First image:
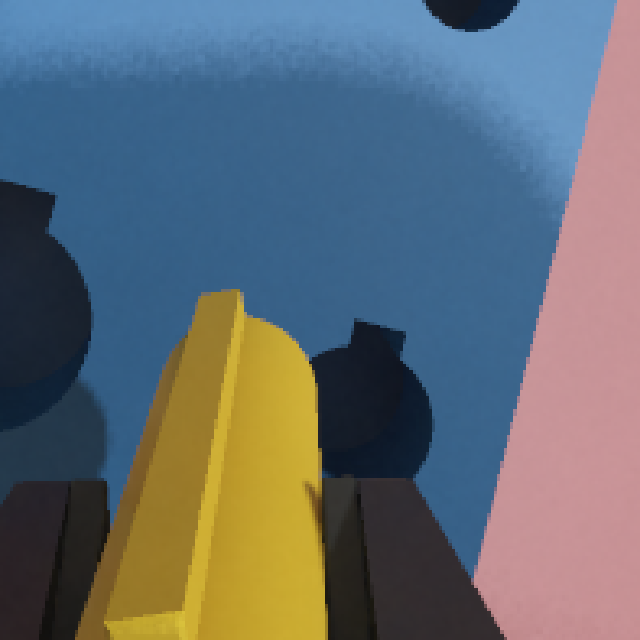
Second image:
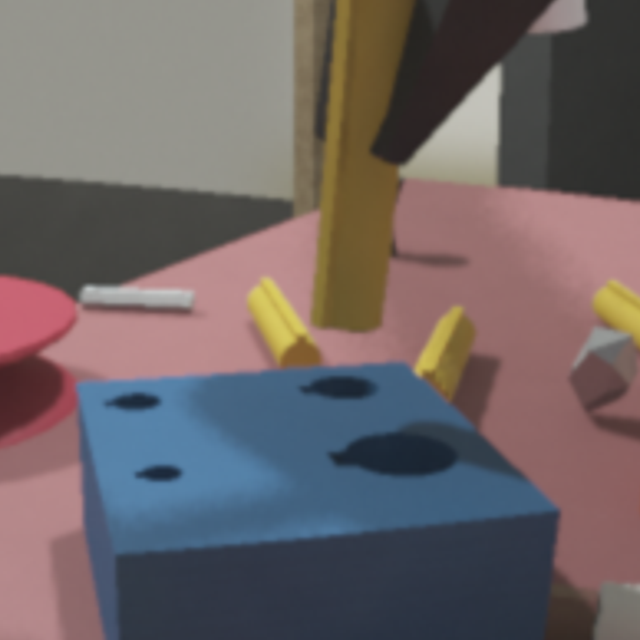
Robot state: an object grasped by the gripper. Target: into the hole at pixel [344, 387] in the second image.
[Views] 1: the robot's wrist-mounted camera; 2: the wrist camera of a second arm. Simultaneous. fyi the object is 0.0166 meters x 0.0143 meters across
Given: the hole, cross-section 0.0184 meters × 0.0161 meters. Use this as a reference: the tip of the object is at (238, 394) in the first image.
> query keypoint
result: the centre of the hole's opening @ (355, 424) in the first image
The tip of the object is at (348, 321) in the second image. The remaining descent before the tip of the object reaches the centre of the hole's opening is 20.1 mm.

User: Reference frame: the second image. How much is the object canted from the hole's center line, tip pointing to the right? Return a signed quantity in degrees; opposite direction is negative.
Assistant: -4
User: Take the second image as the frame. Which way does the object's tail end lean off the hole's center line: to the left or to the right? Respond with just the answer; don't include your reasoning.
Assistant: Right
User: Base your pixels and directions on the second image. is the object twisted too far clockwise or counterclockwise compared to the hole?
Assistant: counterclockwise
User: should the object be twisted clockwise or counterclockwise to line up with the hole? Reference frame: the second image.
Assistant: clockwise
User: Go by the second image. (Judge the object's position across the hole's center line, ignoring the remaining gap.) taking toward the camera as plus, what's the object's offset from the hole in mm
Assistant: +15.1 mm
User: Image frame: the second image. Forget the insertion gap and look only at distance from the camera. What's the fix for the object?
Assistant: Move it away from the camera.
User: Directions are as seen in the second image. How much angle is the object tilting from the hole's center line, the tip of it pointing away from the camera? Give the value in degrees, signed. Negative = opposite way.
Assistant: +3
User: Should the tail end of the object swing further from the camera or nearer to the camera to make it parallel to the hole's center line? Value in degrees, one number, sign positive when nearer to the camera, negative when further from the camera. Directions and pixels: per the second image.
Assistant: -3
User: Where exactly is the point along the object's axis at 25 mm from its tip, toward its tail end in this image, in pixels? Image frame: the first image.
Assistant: (225, 484)
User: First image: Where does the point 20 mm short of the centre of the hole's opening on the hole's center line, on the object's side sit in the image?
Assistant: (381, 479)
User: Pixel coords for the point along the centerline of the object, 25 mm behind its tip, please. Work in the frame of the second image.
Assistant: (360, 206)
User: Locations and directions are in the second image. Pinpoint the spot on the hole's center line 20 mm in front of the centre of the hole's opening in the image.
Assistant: (346, 302)
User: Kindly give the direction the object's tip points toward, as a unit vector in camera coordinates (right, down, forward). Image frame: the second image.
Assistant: [-0.05, 0.93, 0.37]
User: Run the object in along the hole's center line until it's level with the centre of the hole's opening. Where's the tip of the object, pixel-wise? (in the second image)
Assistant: (345, 410)
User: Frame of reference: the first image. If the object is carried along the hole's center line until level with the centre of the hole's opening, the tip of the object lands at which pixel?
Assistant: (229, 349)
